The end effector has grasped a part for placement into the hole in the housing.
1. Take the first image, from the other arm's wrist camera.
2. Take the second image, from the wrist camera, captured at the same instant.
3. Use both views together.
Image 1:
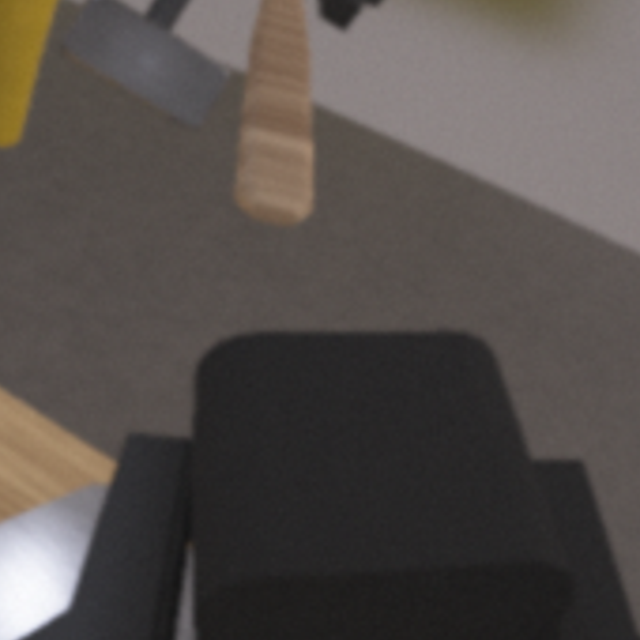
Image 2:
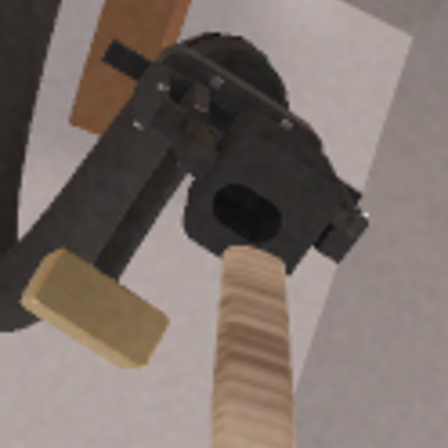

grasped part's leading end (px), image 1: (273, 214)
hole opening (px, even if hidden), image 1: (317, 421)
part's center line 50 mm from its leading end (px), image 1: (278, 75)
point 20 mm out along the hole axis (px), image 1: (305, 324)
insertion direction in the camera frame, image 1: [0.14, 0.58, -0.80]
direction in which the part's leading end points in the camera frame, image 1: [0.06, 0.68, -0.73]
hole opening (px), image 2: (247, 213)
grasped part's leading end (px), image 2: (254, 256)
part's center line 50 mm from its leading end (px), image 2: (253, 378)
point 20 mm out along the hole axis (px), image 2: (248, 233)
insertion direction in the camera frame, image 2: [-0.03, -0.45, 0.89]
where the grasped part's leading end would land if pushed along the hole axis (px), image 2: (250, 192)
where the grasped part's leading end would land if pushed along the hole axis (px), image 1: (294, 451)
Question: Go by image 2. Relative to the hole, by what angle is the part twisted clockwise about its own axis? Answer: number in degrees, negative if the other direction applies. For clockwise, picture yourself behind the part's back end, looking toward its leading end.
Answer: -14
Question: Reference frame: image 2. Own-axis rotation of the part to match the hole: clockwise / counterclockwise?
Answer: clockwise
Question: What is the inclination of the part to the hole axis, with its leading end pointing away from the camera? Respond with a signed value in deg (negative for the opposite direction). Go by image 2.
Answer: -8
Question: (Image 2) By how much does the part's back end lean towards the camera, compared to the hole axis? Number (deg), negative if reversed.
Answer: -8
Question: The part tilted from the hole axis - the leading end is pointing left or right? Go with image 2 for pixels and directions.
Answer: right
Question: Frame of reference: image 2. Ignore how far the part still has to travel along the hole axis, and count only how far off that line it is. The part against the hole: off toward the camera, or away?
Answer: toward the camera
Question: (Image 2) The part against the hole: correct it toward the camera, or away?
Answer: away
